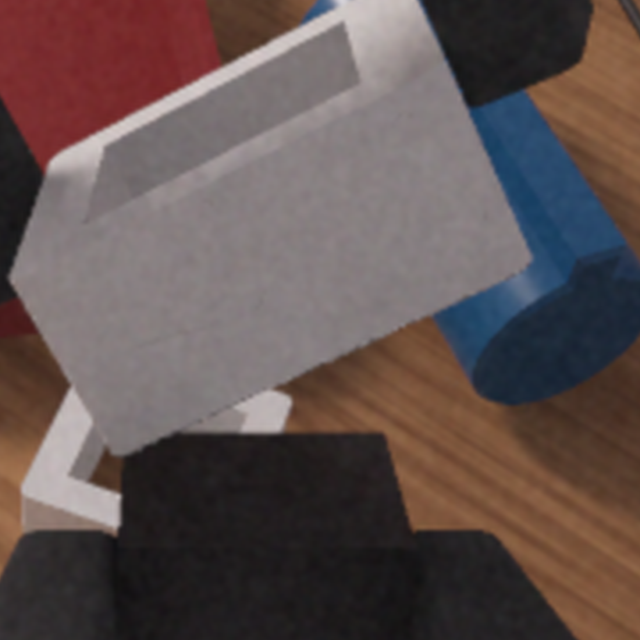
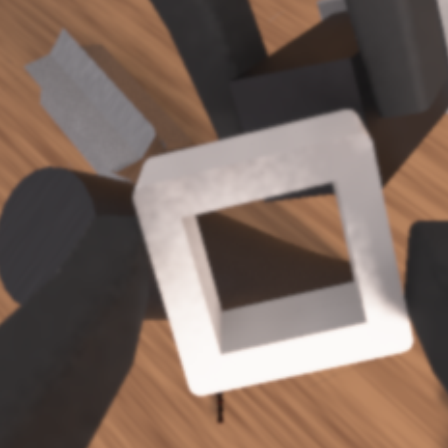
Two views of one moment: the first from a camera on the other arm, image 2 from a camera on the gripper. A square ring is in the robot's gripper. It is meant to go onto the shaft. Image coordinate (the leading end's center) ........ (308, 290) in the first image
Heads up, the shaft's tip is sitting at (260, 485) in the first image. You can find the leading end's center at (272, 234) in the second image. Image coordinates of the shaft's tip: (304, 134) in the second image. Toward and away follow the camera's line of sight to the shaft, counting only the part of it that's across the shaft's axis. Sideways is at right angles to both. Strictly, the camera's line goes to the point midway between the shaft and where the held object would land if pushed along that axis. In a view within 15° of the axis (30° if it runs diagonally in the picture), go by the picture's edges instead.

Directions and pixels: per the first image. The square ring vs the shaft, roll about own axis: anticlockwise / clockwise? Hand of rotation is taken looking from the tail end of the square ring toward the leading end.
Clockwise

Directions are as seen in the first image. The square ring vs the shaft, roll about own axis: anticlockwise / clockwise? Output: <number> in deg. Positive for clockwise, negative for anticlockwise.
2

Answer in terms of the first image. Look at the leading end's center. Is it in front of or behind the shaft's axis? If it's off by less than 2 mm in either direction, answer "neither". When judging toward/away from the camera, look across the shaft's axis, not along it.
Behind

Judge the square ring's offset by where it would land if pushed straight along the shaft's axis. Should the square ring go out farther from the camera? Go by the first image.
No

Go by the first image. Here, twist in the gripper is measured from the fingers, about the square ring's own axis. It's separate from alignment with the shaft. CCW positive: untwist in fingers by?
-15°

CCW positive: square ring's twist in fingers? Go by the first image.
+15°

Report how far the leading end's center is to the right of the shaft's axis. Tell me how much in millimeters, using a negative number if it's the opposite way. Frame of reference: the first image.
4

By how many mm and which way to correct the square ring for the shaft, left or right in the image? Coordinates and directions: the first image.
4 mm left
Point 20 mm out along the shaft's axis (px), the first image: (266, 268)
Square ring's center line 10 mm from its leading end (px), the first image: (260, 196)
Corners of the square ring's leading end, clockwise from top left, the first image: (135, 308), (477, 140), (536, 267), (111, 464)
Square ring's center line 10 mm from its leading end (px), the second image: (274, 254)
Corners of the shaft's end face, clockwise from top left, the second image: (228, 81), (350, 57), (382, 189), (264, 202)
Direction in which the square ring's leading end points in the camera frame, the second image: [0.02, -0.35, 0.94]
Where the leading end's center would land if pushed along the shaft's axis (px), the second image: (301, 204)
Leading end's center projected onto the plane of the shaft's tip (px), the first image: (302, 426)
